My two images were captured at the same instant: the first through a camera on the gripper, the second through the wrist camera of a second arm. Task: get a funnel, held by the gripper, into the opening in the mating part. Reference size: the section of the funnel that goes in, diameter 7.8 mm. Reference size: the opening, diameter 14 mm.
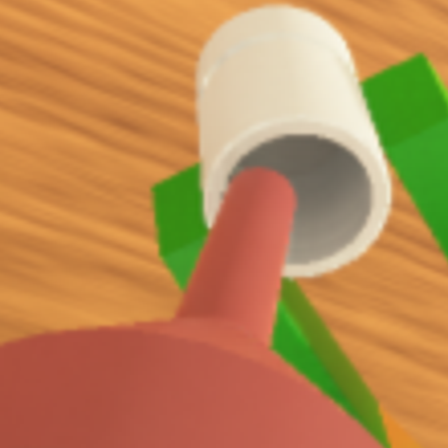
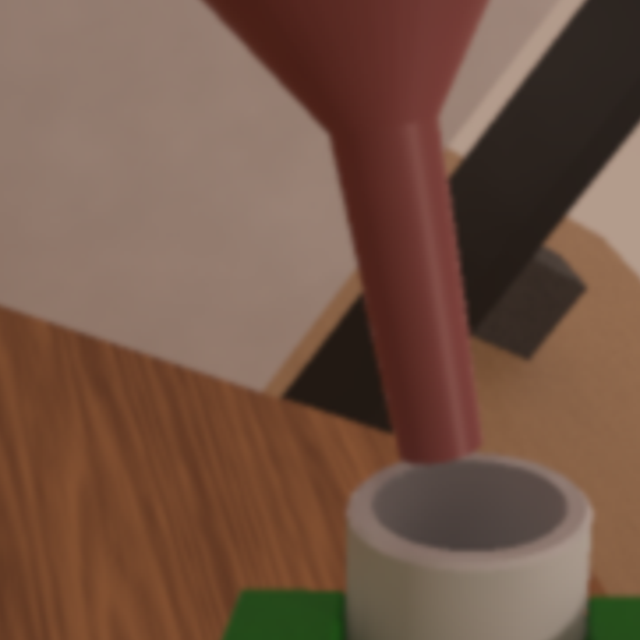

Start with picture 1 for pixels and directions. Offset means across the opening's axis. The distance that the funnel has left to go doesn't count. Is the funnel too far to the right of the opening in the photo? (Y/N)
N
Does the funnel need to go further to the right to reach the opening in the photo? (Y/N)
Y
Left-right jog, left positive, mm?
-3.2 mm
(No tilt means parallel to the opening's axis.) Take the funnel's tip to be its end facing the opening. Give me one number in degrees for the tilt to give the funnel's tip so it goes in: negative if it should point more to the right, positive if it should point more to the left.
+12.3°
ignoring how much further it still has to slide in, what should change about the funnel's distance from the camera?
make it farther
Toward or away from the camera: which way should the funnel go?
Away from the camera
